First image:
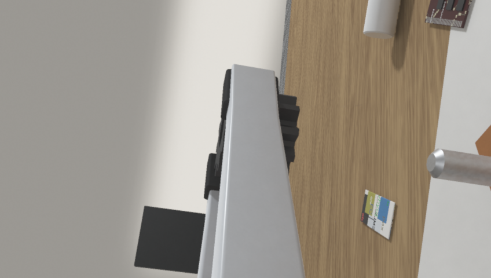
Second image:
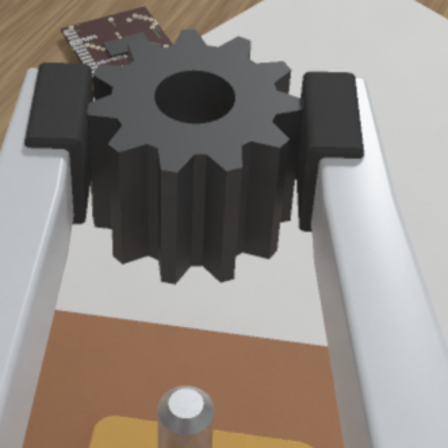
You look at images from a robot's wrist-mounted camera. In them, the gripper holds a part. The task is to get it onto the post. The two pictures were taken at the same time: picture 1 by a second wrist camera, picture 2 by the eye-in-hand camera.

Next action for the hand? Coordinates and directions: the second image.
It's lined up and straight, so guide it straight on.

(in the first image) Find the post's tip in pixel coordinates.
[431, 162]

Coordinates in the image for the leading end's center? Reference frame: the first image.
[287, 140]

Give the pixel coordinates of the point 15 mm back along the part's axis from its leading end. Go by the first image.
[242, 133]

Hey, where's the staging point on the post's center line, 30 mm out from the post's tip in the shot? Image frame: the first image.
[346, 149]

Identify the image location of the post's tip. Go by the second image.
[186, 403]

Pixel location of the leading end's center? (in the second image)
[191, 208]

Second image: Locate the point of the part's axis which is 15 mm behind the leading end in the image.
[193, 134]

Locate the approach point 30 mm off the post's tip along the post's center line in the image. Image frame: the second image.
[189, 295]

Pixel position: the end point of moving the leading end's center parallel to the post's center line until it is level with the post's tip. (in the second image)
[186, 404]

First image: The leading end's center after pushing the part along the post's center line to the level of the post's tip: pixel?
[431, 162]
